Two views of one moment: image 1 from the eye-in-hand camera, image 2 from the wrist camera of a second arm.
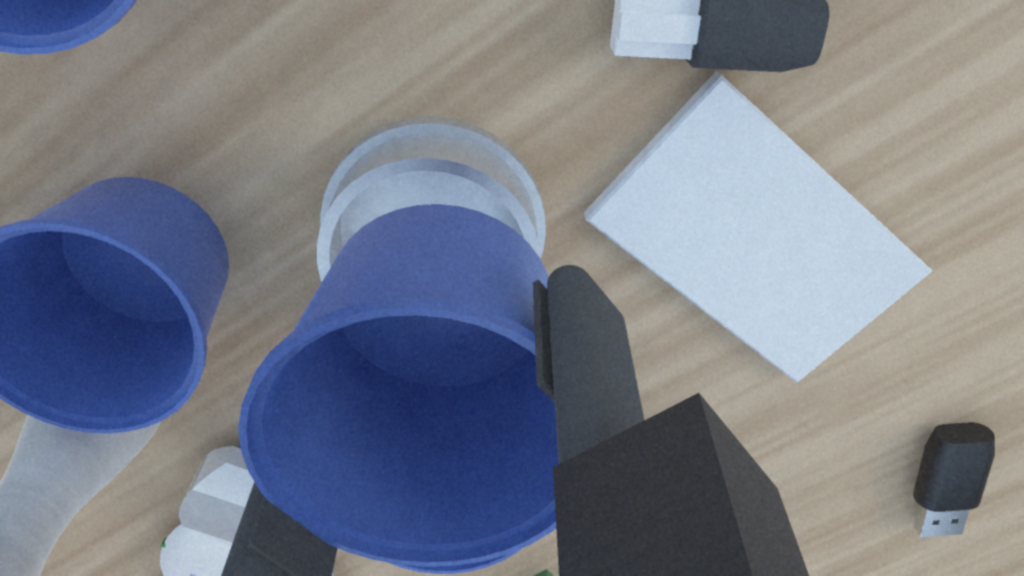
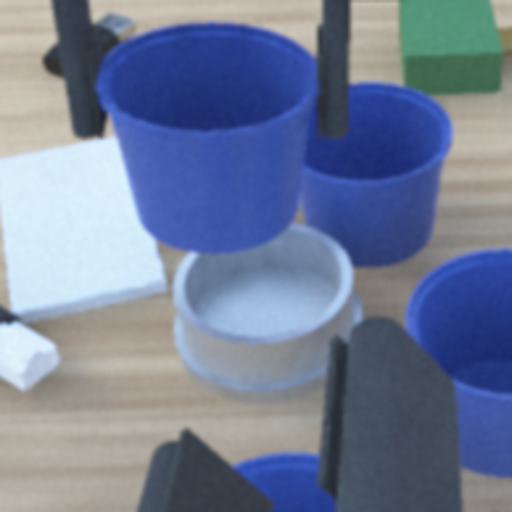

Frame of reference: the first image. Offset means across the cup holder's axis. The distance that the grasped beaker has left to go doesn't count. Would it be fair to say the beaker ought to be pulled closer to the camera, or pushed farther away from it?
pushed

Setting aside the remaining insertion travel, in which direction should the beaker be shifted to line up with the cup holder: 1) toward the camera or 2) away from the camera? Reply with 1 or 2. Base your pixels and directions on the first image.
2

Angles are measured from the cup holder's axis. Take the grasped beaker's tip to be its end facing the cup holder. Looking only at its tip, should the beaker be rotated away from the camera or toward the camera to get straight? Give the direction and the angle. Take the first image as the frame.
Away from the camera, 5°

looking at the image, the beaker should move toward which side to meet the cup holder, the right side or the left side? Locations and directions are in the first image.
the left side

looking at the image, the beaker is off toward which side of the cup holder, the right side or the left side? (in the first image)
the right side
